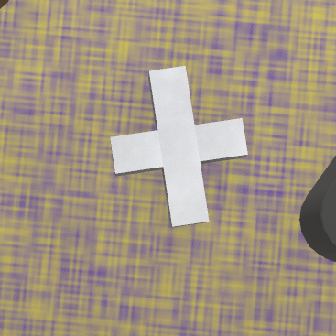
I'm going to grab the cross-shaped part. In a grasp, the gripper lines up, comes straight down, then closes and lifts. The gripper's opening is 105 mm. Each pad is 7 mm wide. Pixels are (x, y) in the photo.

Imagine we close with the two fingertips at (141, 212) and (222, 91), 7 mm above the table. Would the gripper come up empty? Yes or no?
No
